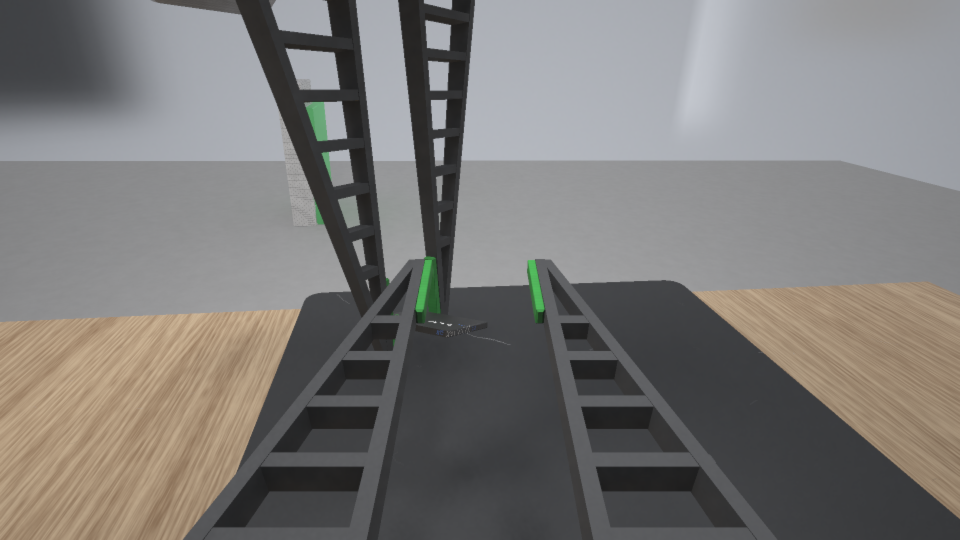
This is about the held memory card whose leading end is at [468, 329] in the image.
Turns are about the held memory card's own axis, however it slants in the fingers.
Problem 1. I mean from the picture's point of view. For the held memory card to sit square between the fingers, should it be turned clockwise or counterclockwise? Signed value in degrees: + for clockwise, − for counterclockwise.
-15

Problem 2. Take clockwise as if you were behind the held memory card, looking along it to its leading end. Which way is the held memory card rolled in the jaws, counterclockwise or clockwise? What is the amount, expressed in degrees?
Counterclockwise, 15°

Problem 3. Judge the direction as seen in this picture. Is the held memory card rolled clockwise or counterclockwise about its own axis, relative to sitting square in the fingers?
Clockwise
